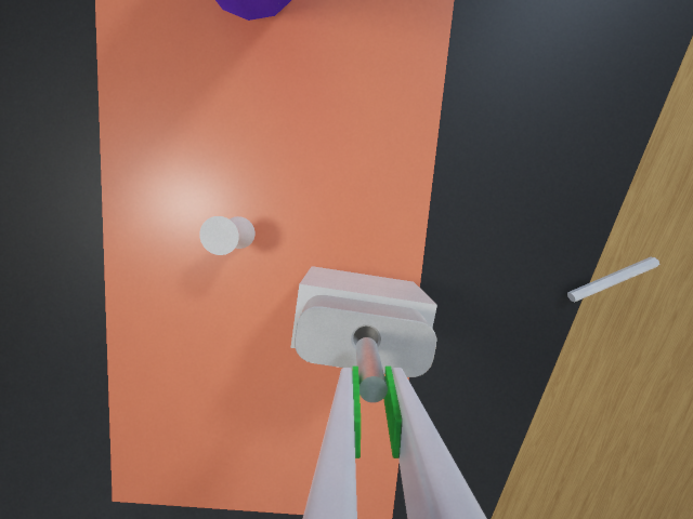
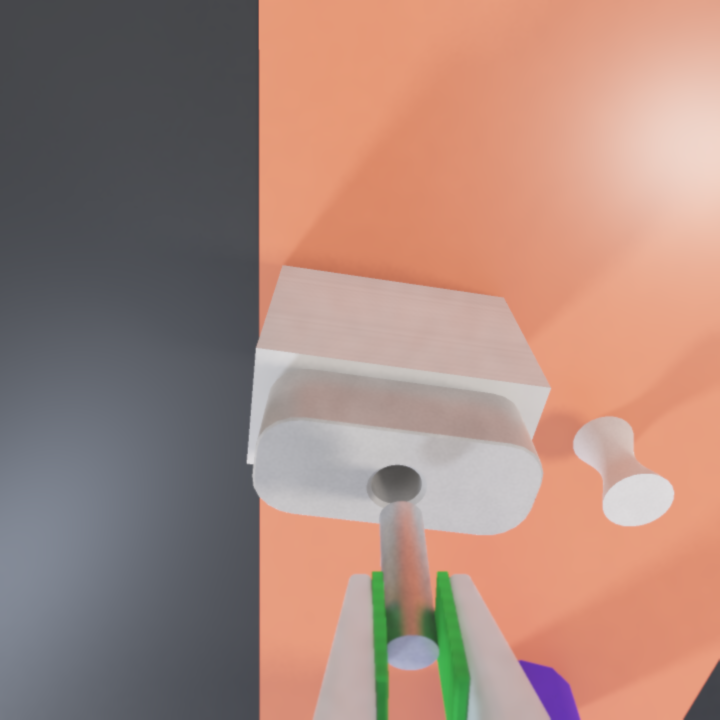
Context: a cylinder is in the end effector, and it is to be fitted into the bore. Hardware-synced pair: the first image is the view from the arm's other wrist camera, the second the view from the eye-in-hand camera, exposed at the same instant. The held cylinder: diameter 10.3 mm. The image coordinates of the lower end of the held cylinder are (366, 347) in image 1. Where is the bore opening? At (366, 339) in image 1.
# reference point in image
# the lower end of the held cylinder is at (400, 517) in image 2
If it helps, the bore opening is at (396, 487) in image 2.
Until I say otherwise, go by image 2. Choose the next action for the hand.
It's lined up and straight, so slide it straight in.
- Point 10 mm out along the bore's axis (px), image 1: (367, 347)
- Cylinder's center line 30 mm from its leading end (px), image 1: (372, 382)
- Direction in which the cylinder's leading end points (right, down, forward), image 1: [0.00, -0.14, 0.99]
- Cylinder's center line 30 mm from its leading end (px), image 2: (409, 630)
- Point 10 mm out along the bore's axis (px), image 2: (399, 516)
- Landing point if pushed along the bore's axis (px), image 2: (398, 488)
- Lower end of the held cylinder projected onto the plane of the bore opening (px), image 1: (365, 338)
